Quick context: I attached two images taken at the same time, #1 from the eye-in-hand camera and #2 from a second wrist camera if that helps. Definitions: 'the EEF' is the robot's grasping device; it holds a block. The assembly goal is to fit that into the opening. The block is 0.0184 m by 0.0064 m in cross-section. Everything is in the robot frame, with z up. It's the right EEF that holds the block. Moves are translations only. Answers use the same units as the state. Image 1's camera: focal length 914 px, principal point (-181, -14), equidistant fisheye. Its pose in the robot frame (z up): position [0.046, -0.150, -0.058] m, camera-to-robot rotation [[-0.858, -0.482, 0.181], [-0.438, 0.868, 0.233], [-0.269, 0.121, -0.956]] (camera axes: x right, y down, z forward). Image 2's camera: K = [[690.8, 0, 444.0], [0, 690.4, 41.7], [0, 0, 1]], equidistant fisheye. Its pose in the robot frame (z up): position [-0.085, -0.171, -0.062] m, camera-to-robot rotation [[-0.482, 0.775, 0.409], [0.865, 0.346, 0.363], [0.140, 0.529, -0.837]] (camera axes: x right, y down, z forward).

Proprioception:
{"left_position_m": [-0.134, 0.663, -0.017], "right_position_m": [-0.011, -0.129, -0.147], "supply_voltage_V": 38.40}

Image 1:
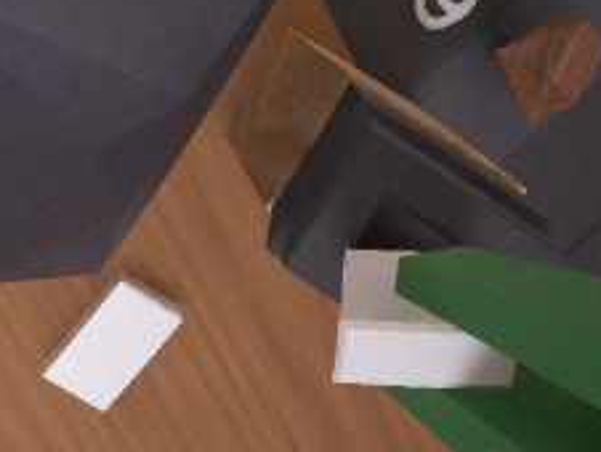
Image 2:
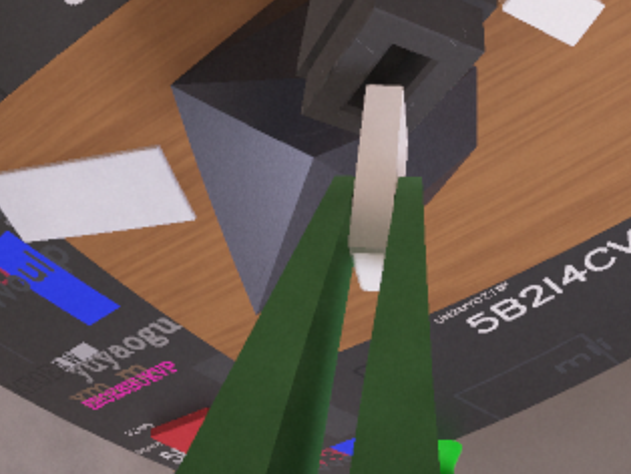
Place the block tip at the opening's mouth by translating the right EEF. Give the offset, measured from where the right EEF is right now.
[-0.003, -0.002, -0.003]
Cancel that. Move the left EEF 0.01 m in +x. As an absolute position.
[-0.124, 0.663, -0.017]
